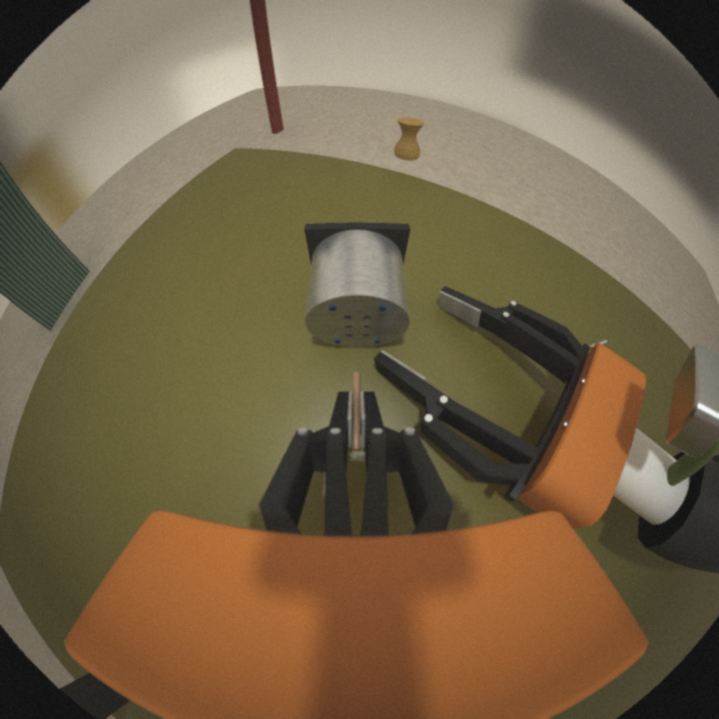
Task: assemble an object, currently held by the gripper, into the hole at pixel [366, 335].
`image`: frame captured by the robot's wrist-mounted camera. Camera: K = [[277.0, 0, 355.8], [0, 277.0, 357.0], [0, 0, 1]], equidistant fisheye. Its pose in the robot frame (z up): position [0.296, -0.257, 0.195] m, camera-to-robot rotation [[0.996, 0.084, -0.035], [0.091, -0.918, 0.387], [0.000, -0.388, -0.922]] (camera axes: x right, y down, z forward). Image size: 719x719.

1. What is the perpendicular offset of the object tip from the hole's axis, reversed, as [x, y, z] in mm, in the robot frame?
[6.9, 0.6, 1.9]

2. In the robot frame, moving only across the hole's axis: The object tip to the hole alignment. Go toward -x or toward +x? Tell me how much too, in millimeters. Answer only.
+x, 6.9 mm

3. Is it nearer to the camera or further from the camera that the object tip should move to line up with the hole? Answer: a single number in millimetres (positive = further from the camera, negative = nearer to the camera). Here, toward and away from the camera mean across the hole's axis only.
-1.7

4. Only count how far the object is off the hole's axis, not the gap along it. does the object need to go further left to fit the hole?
no

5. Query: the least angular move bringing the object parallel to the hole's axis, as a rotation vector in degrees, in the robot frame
[1, 0, 0]
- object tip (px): (356, 372)
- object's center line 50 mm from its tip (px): (356, 447)
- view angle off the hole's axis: 63°
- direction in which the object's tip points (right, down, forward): [0.00, -0.91, 0.41]
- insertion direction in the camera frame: [0.00, -0.92, 0.39]
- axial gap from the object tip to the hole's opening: 27.0 mm
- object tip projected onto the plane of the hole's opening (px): (356, 337)
